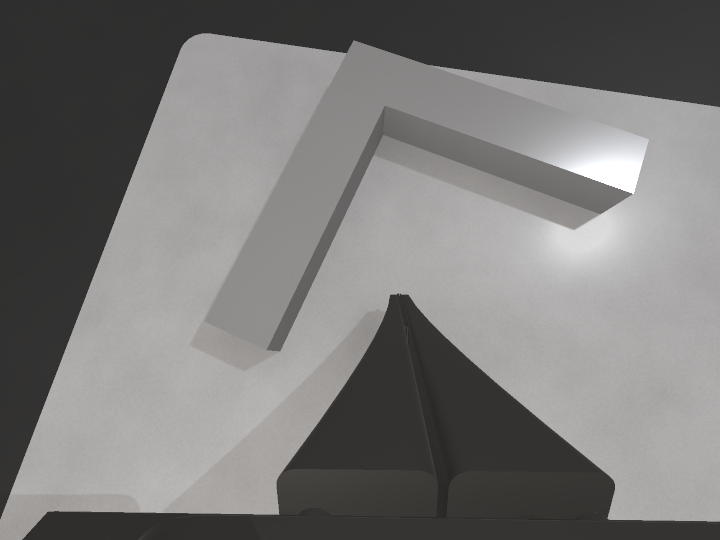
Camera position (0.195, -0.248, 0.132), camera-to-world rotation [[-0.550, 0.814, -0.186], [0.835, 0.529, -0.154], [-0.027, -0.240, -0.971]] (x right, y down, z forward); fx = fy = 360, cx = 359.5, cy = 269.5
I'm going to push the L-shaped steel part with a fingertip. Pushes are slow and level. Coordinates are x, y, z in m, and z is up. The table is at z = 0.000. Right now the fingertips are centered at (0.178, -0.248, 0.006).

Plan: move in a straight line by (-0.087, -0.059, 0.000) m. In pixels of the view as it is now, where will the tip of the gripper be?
(389, 65)

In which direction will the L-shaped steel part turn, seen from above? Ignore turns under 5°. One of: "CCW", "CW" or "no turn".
no turn
